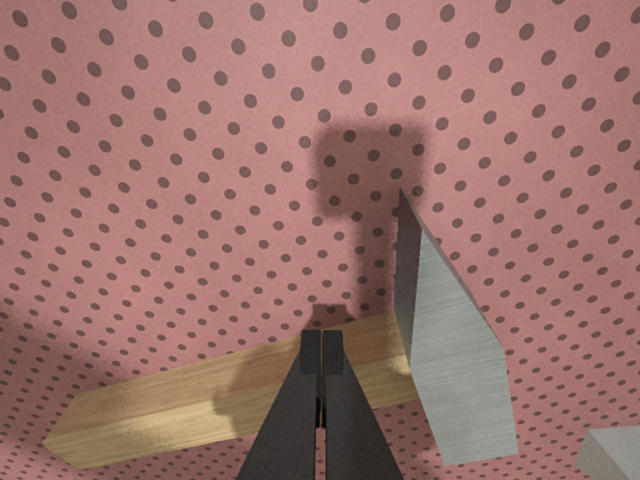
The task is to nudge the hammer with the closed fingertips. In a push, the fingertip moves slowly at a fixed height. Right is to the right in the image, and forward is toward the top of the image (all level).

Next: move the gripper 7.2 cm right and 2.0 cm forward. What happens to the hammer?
It slides, and turns clockwise by about 45° (seen from above).

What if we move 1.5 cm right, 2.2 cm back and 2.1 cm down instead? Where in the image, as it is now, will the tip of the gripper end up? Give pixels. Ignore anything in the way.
(357, 346)

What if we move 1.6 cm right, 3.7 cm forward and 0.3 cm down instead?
(376, 254)

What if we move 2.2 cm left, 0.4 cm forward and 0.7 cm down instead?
(261, 323)

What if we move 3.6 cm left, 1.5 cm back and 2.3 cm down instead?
(239, 329)

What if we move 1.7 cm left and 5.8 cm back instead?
(283, 439)

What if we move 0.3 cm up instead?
(321, 355)
